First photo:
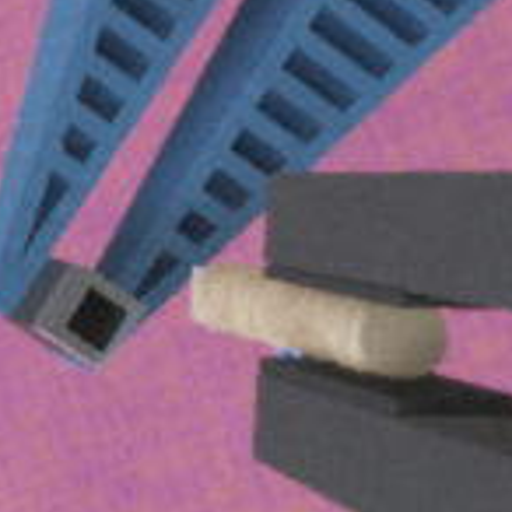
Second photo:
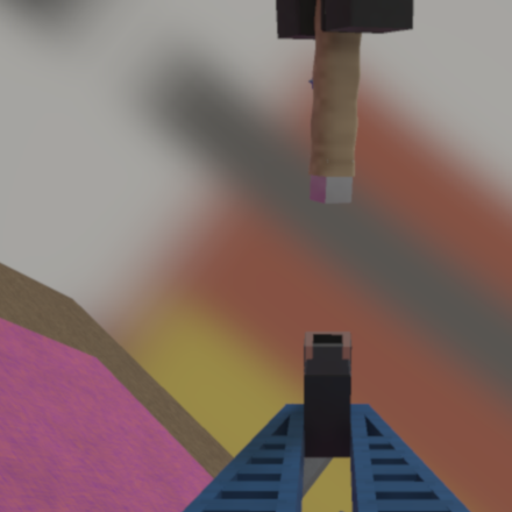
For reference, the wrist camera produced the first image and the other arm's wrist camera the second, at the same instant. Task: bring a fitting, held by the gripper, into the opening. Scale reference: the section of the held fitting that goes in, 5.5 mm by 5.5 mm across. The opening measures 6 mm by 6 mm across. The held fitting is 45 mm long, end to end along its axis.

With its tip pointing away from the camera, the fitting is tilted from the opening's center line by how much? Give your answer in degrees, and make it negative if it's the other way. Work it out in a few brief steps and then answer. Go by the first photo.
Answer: If it were straight, the fitting would be seen about 23° from end-on
It's seen about 21° from end-on
Its rear end leans 23 - 21 = 2° toward the camera, so its tip points away from the camera
Answer: 2
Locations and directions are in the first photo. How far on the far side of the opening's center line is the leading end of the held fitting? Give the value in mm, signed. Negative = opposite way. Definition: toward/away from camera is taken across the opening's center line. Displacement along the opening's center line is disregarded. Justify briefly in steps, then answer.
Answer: The first photo: tip at (215, 293), opening at (96, 319)
The second photo: tip at (330, 201), opening at (327, 338)
Let g be the gap along the axis, d the offset away from the first photo's camera, and s the offset downward in the first photo
s ≈ -6.6 mm
In the first photo it looks 11.0 mm out along the axis: 0.34 g + 0.94 d + 0.04 s = 11.0
In the second photo it looks 25.1 mm out along the axis: 0.95 g - 0.09 d + 0.3 s = 25.1
Solving: g = 28.7 mm, d = 1.6 mm
Answer: 1.6
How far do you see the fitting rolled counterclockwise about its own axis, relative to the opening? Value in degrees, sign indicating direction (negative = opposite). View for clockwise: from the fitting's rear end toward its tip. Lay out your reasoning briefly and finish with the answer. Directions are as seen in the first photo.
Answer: Across its tip, its midline runs from (214, 319) to (216, 267)
Matched to the opening, that would run from (201, 315) to (229, 271)
So it's rolled about 32° counterclockwise
Answer: 32
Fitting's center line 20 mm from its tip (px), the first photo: (287, 310)
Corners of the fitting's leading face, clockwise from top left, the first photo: (191, 266), (240, 267), (239, 319), (189, 319)
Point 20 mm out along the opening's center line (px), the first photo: (155, 339)
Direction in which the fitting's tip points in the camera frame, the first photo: [-0.25, 0.00, 0.97]
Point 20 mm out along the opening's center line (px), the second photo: (328, 241)
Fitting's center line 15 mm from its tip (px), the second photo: (334, 118)
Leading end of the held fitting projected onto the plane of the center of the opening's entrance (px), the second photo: (329, 349)
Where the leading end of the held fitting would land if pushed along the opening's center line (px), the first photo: (124, 270)
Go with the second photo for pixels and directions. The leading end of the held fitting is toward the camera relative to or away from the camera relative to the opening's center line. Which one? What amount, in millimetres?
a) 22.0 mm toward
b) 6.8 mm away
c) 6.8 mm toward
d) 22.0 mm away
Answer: c
